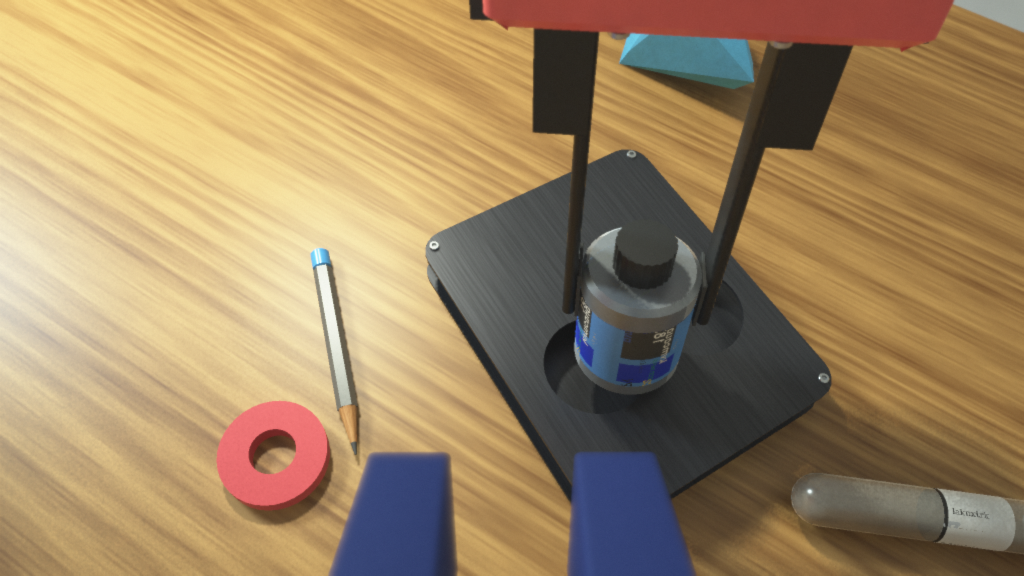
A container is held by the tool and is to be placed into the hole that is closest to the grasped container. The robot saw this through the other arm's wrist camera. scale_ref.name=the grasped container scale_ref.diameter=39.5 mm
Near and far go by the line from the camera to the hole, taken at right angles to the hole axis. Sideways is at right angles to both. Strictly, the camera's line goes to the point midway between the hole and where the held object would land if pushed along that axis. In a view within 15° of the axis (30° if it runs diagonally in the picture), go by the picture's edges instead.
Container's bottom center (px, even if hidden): [625, 352]
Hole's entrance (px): [595, 364]
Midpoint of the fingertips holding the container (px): [634, 304]
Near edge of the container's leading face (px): [611, 389]
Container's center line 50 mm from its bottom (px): [641, 269]
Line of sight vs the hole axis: 26.4 degrees
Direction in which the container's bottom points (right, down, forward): [0.01, 0.62, 0.79]
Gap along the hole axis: 4.9 mm
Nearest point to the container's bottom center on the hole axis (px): [597, 358]
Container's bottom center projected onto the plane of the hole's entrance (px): [623, 357]
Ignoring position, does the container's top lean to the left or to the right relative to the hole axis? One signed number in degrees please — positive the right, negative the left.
-6.0
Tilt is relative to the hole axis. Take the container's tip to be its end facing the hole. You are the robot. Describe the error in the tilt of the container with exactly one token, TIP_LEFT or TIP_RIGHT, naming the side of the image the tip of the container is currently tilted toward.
TIP_RIGHT
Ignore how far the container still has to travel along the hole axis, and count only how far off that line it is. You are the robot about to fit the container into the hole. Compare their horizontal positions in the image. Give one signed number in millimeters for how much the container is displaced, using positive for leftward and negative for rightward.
-9.1 mm
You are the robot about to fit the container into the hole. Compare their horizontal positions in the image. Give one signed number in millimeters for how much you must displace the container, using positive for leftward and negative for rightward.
+9.1 mm
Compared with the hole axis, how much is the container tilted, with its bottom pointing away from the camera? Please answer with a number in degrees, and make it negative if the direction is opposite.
-5.7
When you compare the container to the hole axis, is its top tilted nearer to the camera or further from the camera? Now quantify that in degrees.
Further, 5.7 degrees
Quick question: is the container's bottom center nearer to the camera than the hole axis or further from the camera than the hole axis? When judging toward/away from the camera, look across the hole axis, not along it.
Further
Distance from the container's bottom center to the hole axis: 11.4 mm
